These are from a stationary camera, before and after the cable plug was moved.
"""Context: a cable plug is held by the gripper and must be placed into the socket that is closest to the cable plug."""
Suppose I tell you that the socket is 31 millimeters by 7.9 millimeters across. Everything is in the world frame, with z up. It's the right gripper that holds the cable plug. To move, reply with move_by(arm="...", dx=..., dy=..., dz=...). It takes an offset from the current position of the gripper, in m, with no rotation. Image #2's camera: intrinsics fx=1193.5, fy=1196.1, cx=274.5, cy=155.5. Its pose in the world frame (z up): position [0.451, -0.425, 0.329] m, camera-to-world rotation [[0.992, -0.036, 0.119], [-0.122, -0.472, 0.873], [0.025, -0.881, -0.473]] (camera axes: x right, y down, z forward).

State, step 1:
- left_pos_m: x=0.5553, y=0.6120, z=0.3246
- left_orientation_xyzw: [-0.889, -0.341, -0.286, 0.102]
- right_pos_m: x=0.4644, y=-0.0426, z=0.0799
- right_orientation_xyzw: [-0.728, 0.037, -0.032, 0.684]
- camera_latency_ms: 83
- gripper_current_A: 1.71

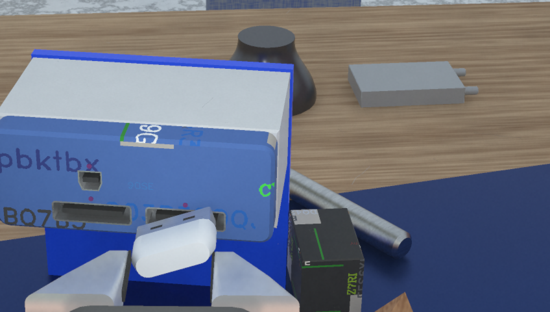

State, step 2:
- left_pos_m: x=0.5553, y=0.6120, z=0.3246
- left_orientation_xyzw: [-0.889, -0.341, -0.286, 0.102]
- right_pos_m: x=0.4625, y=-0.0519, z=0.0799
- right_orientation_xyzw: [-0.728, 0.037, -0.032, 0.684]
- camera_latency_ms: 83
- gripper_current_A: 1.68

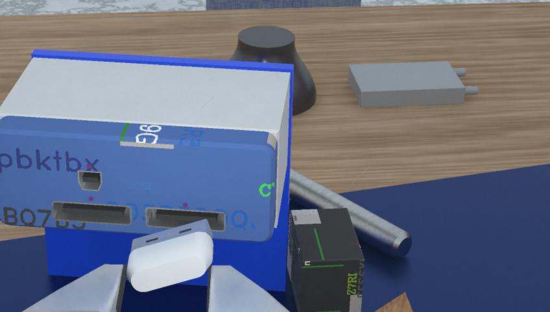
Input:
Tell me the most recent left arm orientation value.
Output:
[-0.889, -0.341, -0.286, 0.102]
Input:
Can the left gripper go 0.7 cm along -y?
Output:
move_by(arm="left", dx=0.0000, dy=-0.0070, dz=0.0000)
